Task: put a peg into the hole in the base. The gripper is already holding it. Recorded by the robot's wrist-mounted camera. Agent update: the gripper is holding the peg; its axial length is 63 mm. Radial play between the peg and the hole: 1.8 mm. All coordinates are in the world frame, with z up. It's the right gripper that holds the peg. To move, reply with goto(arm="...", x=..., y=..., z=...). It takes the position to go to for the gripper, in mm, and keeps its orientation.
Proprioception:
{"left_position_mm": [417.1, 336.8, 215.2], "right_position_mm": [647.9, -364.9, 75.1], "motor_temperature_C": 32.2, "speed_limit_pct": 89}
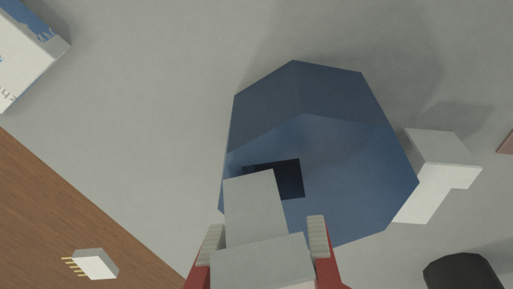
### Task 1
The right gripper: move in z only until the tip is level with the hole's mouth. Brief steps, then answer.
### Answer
Now at [647.9, -364.9, 75.1]
Move by [0.0, 0.0, -3.0]
x: 647.9 + 0.0 = 647.9
y: -364.9 + 0.0 = -364.9
z: 75.1 - 3.0 = 72.1
Answer: goto(arm="right", x=647.9, y=-364.9, z=72.1)

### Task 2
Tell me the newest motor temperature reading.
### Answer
32.2 C

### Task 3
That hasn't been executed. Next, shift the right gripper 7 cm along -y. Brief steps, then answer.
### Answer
Now at [647.9, -364.9, 75.1]
Move by [0.0, -70.0, 0.0]
x: 647.9 + 0.0 = 647.9
y: -364.9 - 70.0 = -434.9
z: 75.1 + 0.0 = 75.1
Answer: goto(arm="right", x=647.9, y=-434.9, z=75.1)
